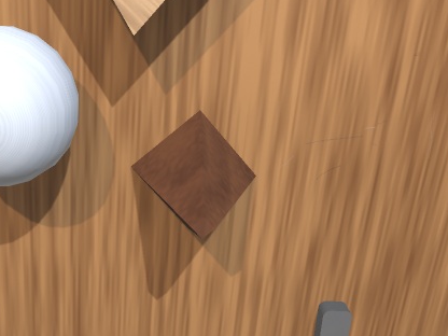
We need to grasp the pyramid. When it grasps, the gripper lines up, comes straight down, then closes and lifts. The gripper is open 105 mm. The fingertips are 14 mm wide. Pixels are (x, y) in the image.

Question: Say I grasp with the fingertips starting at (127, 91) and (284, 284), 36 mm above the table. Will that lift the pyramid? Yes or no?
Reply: Yes
